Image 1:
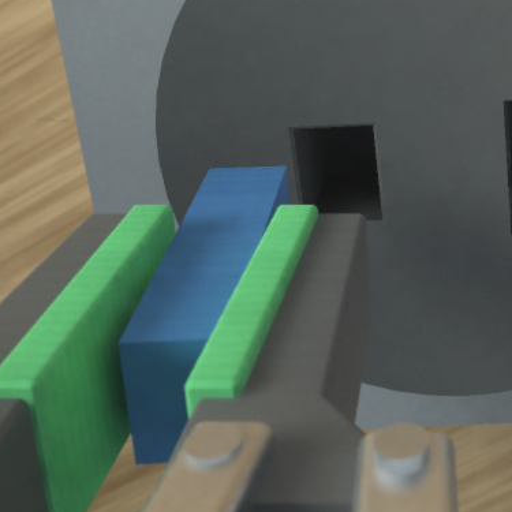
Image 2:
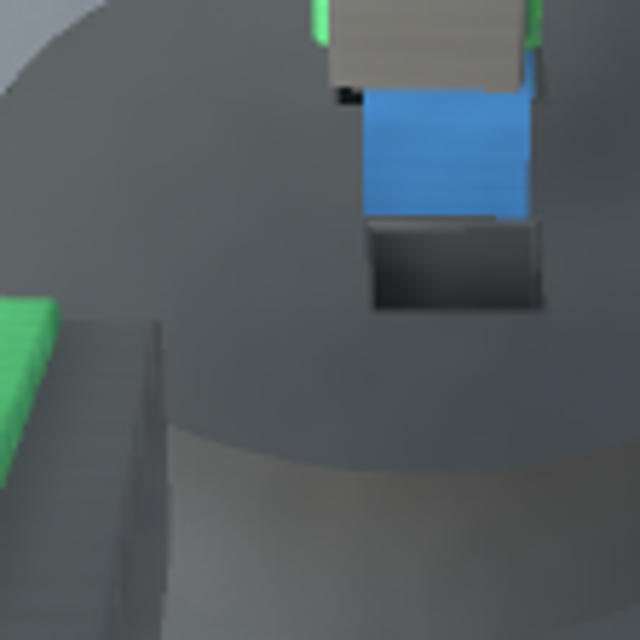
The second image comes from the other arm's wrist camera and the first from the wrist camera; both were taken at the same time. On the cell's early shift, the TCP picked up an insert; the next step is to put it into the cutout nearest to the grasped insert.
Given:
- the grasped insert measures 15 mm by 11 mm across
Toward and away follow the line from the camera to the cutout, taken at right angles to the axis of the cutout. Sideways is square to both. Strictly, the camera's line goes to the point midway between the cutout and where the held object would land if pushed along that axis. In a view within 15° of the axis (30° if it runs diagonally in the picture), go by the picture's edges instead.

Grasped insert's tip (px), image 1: (252, 213)
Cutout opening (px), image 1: (338, 176)
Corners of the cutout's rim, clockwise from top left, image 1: (292, 130), (372, 126), (382, 221), (304, 224)
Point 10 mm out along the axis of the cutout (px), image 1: (327, 202)
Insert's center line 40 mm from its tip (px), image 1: (193, 368)
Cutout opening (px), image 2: (457, 264)
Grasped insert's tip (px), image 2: (444, 182)
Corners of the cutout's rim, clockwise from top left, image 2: (372, 224), (535, 223), (546, 306), (374, 308)
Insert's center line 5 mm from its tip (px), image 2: (445, 137)
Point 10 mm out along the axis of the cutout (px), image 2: (460, 186)
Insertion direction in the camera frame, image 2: [-0.02, 0.83, 0.56]
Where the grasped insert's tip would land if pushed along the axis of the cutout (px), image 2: (439, 327)
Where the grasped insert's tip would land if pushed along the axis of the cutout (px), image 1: (279, 166)
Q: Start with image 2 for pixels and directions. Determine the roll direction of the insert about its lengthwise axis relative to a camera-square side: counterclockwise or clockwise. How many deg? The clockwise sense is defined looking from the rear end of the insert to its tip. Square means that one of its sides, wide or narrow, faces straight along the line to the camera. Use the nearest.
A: Counterclockwise, 1 deg
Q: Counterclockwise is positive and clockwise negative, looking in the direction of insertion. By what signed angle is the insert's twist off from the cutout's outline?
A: -3°
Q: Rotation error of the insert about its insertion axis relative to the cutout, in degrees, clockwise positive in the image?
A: +3
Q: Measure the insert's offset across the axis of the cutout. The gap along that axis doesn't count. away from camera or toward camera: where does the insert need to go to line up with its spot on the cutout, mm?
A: away from camera, 9.6 mm
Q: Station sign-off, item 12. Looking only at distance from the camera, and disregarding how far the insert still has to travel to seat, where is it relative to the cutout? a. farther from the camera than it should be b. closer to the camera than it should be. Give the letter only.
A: b
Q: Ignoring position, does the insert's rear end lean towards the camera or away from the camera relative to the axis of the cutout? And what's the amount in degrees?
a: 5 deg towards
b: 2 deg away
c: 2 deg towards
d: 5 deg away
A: d
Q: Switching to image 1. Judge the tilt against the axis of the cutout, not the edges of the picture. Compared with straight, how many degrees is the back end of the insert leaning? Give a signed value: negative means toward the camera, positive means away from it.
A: -2°
